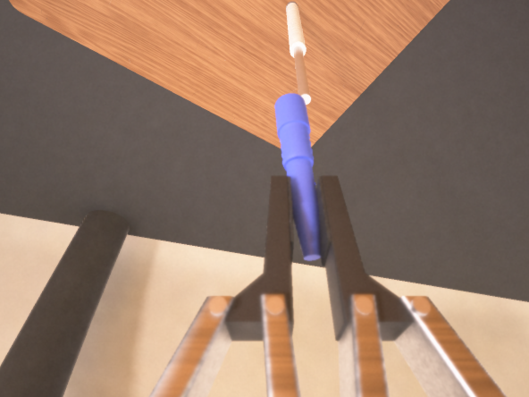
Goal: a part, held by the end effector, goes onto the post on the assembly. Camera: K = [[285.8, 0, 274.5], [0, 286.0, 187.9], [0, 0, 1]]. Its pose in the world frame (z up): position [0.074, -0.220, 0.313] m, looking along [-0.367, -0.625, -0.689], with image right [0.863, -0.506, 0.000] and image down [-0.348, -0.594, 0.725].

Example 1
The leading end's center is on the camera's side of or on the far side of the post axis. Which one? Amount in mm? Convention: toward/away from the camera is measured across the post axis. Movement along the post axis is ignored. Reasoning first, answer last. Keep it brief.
Leading end at (290, 105), post at (304, 99)
Gap along the axis ≈ 11.1 mm
Pushed straight on, it lands at (289, 94)
Its miss has a component of 7.1 px towards the camera
Scale that way ≈ 1.69 px/mm
Offset = 7.1 / 1.69 = 4.2 mm
Final answer: Camera's side, 4.2 mm

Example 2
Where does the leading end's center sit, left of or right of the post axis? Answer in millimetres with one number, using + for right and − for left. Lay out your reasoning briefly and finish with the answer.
Leading end at (290, 105), post at (304, 99)
Gap along the axis ≈ 11.1 mm
Pushed straight on, it lands at (289, 94)
Its miss has a component of 15.0 px left
Scale that way ≈ 1.86 px/mm
Offset = 15.0 / 1.86 = 8.1 mm
Final answer: -8.1

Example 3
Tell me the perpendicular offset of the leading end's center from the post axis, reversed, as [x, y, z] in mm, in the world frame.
[6.0, -6.9, 0.0]

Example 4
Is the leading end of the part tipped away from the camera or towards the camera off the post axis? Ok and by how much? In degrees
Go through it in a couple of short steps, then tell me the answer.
Leading end at (290, 105)
50 mm back along its center line: (301, 188)
If it were straight, that would be at (294, 173)
The difference has a component of 17.6 px away from the camera
At about 1.76 px/mm, that's 17.6 / 1.76 = 10.0 mm
Its tail end leans asin(10.0 / 50) = 12° that way, so its leading end points towards the camera
Final answer: Towards, 12 deg

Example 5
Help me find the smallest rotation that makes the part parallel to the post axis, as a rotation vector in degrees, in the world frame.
[-12, 2, 0]

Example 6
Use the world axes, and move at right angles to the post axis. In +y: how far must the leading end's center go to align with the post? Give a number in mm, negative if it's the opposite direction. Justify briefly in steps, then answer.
Move right ≈ 8.1 mm, along [0.93, -0.37, 0.00]
Move away from the camera ≈ 4.2 mm, along [-0.37, -0.93, 0.00]
y: 8.1 × -0.37 + 4.2 × -0.93 = -6.9 mm
Final answer: -6.9

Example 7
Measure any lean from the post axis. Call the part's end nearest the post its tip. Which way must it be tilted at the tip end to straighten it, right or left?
right

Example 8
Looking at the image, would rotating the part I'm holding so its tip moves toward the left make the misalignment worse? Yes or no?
Yes
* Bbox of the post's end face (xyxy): [299, 94, 310, 104]
